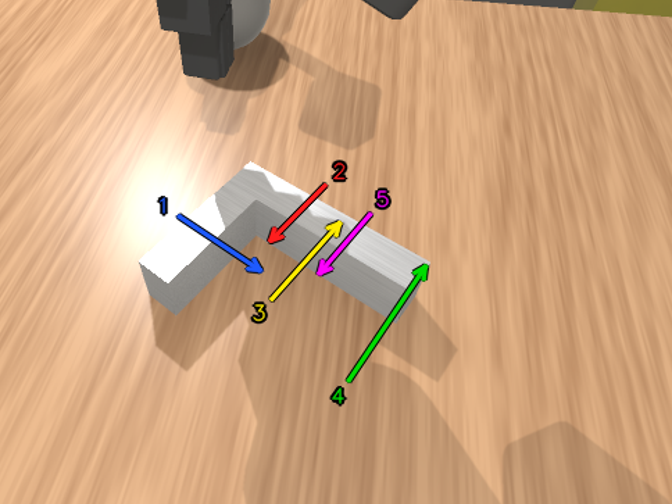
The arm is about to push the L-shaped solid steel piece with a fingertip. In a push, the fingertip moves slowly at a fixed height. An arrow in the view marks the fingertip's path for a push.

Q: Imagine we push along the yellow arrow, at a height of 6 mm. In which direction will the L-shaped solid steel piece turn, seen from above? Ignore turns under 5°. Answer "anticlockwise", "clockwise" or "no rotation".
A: anticlockwise
